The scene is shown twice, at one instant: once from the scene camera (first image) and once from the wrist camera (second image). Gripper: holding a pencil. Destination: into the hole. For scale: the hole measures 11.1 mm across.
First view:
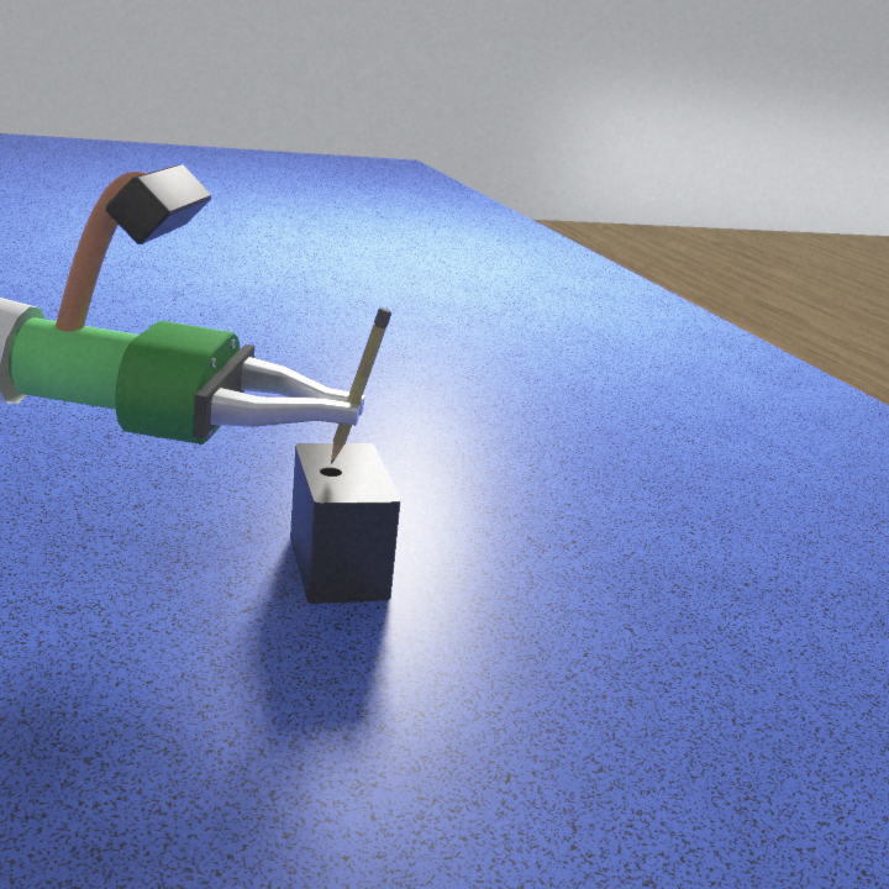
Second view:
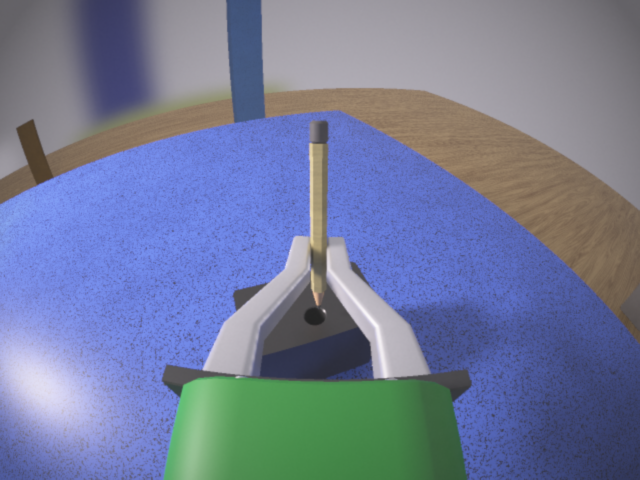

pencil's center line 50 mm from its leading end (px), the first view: (361, 378)
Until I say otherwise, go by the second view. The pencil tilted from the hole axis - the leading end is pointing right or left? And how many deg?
right, 1°
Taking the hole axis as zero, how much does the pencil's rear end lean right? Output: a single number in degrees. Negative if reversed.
-1
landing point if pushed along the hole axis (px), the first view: (330, 473)
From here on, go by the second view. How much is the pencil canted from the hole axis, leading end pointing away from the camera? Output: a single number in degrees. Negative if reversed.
-14
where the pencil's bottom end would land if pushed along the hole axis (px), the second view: (318, 315)
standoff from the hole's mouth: 5.7 mm
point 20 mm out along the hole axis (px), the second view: (315, 291)
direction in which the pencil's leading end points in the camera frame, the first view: [-0.34, 0.87, 0.36]
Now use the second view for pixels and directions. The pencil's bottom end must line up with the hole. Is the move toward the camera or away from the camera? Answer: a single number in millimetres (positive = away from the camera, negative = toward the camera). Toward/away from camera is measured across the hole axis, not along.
-0.4
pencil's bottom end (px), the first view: (331, 463)
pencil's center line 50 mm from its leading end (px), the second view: (318, 215)
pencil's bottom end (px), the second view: (318, 308)
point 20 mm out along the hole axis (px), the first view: (333, 436)
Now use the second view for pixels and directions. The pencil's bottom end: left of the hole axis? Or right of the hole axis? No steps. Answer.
right
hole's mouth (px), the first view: (330, 472)
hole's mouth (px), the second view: (315, 315)
